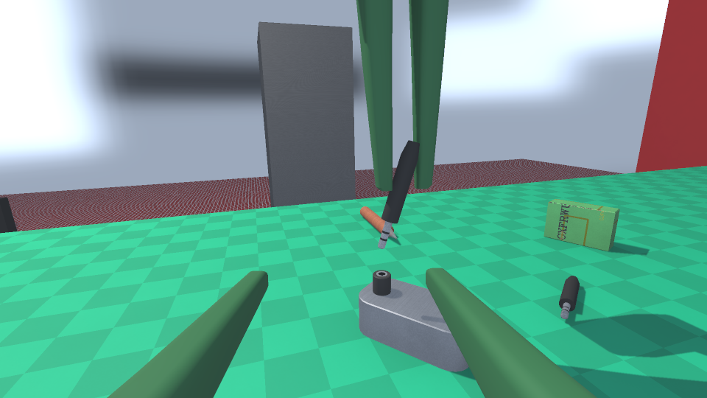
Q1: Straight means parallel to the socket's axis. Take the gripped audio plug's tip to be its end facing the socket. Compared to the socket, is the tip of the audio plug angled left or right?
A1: Left.
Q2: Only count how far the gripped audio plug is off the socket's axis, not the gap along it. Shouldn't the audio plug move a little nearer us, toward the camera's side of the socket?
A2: No
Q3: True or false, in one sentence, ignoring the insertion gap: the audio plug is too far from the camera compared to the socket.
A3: False, it is not too far from the camera.
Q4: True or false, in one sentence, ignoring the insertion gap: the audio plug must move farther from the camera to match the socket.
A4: True, it must move farther from the camera.
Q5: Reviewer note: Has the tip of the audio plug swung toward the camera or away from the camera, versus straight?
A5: The tip has swung 4° toward the camera.
